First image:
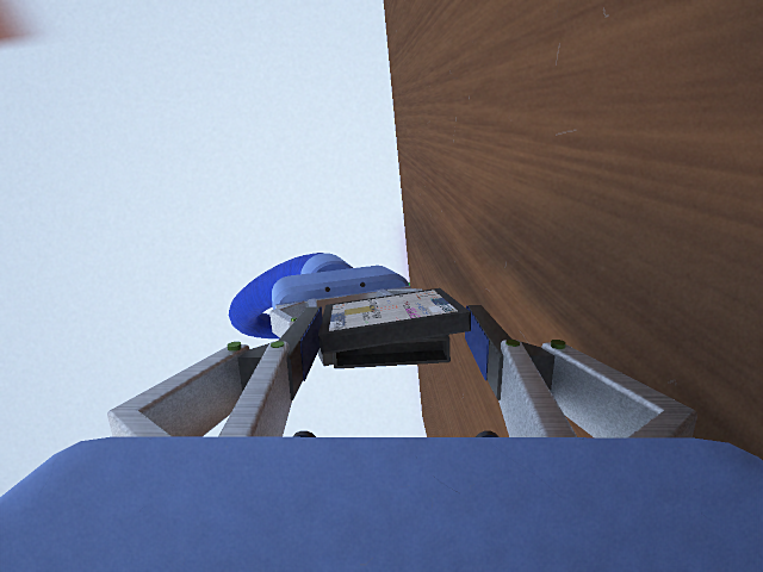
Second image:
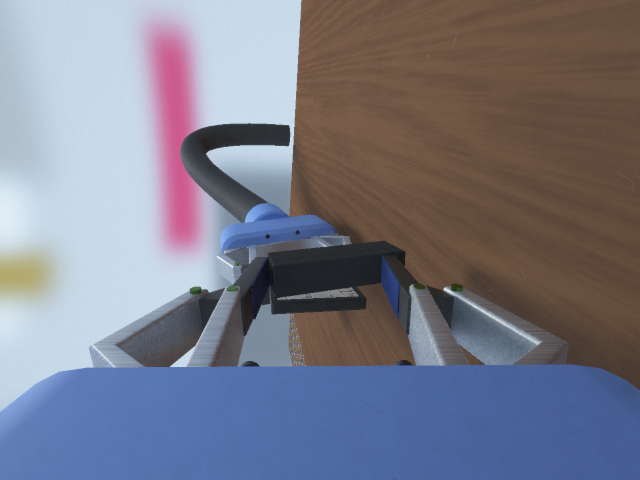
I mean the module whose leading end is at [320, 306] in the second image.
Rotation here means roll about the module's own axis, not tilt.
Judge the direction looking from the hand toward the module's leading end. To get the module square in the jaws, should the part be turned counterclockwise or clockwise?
clockwise
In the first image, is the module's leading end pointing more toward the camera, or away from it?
away
